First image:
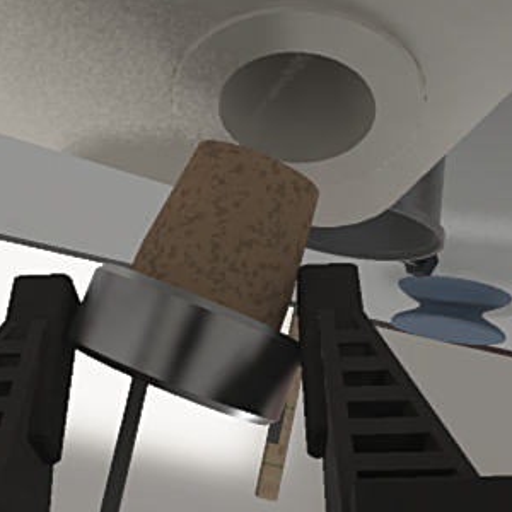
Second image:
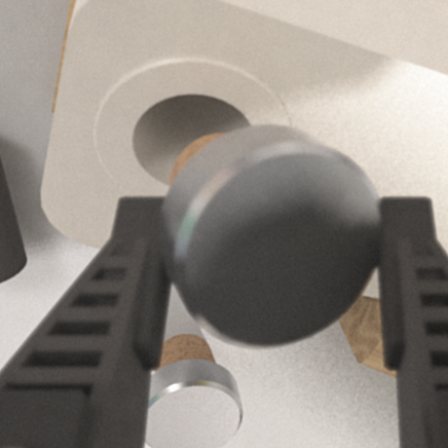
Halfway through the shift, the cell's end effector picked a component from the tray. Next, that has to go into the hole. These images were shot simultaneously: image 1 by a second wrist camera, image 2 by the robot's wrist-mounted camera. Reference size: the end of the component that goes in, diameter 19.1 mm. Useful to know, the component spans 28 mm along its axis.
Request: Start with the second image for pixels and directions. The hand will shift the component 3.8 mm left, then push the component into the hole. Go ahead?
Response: No. Swing the component's rear end 15° left and 23° away from the camera, pivoting on its leading end. Then make that move, and guide it straight in.
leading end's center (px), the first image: (258, 171)
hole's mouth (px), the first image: (295, 112)
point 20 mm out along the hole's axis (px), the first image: (283, 248)
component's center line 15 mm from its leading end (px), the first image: (211, 286)
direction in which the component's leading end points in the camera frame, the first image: [0.38, -0.92, 0.04]
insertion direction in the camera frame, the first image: [0.11, -0.89, 0.43]
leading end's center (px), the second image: (220, 183)
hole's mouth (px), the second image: (195, 145)
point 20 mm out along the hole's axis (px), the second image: (195, 235)
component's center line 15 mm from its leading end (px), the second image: (253, 217)
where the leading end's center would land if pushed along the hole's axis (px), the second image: (219, 144)
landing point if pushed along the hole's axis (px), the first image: (265, 110)

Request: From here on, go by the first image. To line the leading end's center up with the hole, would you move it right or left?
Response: right

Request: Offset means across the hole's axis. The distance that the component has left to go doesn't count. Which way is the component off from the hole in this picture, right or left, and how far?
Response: Left, 3.8 mm
